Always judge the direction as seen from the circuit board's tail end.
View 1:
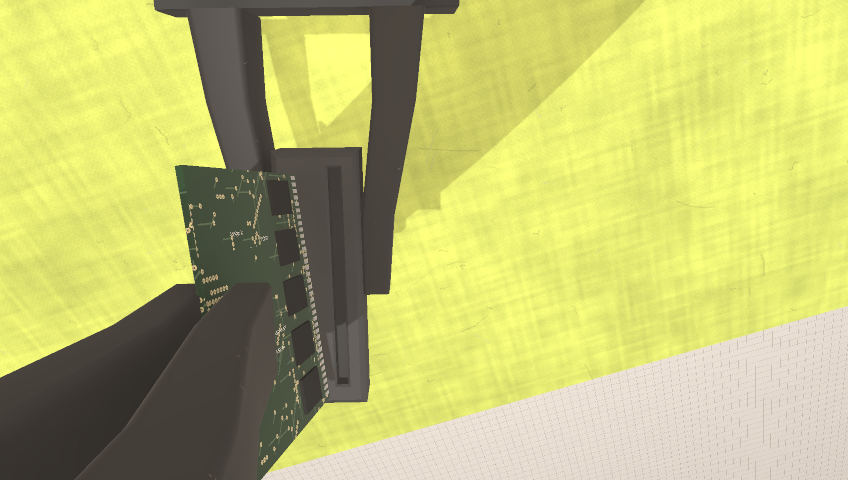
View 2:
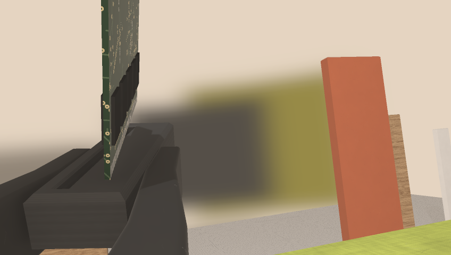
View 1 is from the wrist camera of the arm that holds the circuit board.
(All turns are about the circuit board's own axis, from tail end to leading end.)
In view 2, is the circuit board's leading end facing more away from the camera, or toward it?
Away
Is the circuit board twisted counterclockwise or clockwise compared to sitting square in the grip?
Counterclockwise
